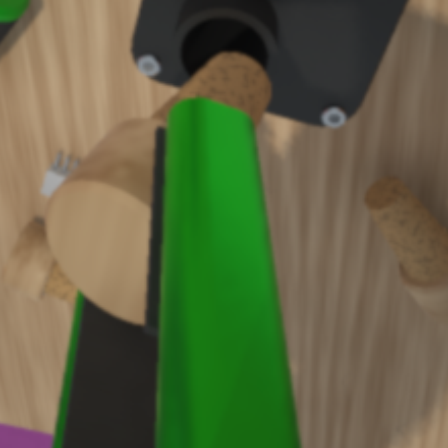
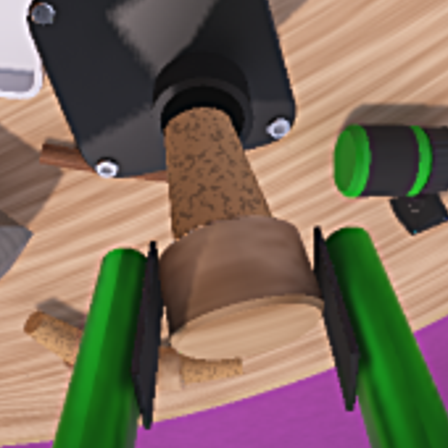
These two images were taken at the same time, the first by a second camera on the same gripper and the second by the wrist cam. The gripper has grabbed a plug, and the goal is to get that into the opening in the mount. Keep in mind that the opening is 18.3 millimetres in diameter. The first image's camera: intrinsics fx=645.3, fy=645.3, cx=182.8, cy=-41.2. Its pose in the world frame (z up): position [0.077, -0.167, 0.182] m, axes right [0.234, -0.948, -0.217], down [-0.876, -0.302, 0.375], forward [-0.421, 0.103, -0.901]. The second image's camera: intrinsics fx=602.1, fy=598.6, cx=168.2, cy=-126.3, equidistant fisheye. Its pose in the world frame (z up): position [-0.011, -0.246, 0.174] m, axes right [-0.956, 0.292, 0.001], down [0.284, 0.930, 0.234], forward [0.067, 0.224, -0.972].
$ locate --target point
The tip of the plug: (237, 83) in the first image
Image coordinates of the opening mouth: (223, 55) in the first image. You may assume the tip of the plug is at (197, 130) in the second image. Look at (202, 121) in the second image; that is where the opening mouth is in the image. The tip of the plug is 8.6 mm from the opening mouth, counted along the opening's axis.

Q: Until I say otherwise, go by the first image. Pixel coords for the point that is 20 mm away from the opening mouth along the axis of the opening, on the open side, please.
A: (215, 116)
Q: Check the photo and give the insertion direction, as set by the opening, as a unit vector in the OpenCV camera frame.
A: [0.13, -0.40, 0.91]
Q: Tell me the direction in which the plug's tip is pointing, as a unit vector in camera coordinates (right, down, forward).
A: [0.44, -0.37, 0.82]
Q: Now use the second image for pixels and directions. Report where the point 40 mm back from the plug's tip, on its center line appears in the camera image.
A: (242, 304)
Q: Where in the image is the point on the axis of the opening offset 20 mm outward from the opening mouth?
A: (204, 175)
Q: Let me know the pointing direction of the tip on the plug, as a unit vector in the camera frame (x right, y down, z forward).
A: [-0.15, -0.41, 0.90]
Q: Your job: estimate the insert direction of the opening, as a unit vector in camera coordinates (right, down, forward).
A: [0.03, -0.15, 0.99]
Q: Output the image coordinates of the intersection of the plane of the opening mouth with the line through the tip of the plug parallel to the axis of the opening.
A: (197, 109)
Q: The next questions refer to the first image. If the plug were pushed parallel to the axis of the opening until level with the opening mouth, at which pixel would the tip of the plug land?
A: (239, 59)
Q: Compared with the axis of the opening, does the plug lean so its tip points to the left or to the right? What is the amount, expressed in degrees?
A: Right, 19°
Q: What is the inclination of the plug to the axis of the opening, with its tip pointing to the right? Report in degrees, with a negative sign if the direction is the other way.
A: 19
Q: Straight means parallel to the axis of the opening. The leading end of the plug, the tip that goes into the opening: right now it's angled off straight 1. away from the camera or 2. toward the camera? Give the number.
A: 2
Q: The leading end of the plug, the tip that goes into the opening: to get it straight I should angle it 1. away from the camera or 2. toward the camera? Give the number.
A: 1
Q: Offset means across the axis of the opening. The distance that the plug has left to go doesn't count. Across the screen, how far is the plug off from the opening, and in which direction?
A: 3.4 mm to the right
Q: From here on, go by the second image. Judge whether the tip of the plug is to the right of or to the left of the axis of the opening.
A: Left
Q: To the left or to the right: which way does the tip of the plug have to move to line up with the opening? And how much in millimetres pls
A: Right, 1.0 mm
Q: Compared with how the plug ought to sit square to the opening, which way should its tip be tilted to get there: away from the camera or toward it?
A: Away from the camera
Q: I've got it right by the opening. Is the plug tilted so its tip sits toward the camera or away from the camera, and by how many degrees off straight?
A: Tip toward the camera, 17°
